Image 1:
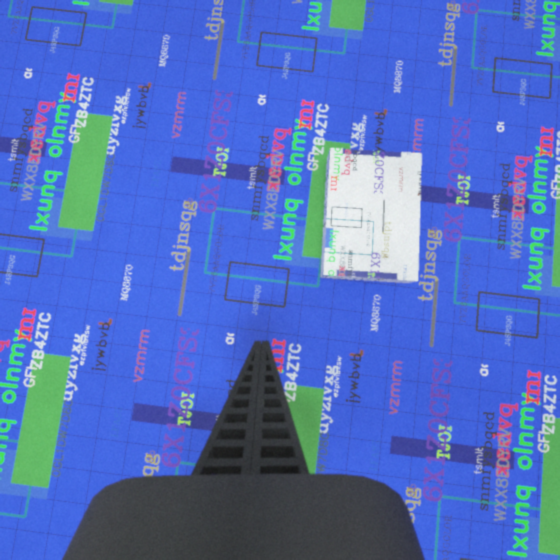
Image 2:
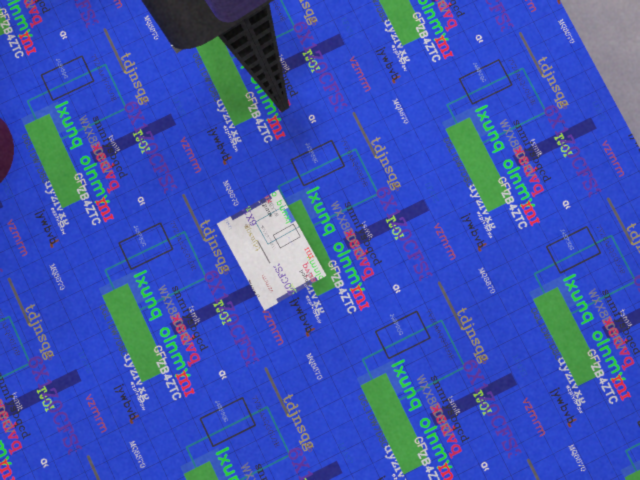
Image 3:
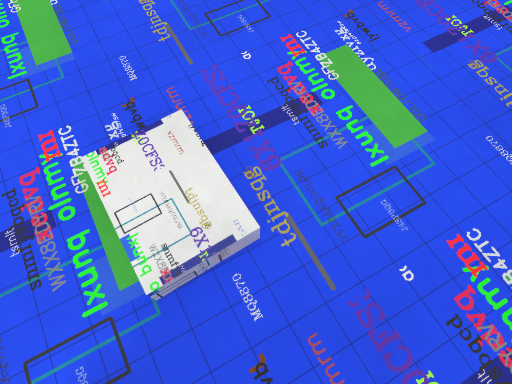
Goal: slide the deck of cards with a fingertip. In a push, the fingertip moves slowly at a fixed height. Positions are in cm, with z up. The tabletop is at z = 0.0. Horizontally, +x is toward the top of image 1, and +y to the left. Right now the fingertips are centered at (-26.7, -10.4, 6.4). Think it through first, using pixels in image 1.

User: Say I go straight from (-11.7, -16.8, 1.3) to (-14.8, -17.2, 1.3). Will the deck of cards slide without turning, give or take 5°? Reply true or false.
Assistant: Center of mass: (369, 216)
Path: (358, 127) to (365, 169)
Looking along the push, its line passes 0.1 cm left of the center of mass.
That leaves almost no lever to turn it.
Answer: true
